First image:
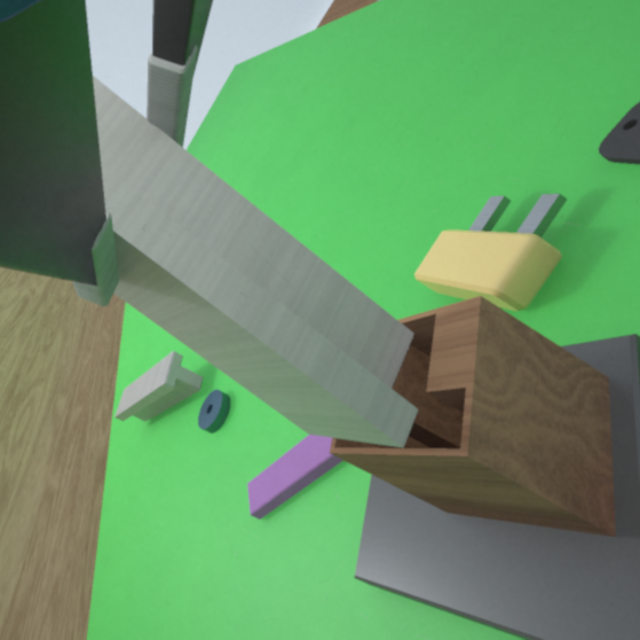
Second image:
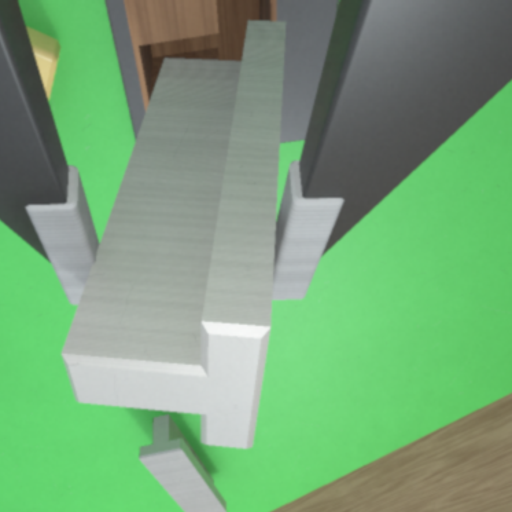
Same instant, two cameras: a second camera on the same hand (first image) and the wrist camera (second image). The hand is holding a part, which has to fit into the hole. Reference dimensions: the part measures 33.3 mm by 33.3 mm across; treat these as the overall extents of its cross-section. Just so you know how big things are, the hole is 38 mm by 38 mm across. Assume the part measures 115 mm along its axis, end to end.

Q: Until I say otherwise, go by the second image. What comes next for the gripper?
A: Swing the part's back end 8° right, pivoting on its leading end. Turn it 7° counterclockwise, as seen from its back end. Move the part 4.0 mm left and 2.6 mm to the near side. Then guide it straight in.
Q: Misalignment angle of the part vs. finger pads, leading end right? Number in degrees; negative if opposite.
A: 8
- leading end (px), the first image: (375,388)
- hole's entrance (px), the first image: (398,381)
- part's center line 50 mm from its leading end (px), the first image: (235,280)
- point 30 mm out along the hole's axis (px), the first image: (311,331)
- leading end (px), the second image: (222,82)
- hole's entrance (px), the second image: (207,68)
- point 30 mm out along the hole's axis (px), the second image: (211,119)
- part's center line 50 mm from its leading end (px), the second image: (203,177)
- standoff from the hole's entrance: 4.5 mm
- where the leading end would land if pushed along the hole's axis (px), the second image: (221,75)
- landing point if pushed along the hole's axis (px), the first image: (388,395)
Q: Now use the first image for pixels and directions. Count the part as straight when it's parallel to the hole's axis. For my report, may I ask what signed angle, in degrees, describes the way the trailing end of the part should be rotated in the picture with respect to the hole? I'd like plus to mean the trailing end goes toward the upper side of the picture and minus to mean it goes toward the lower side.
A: -8°
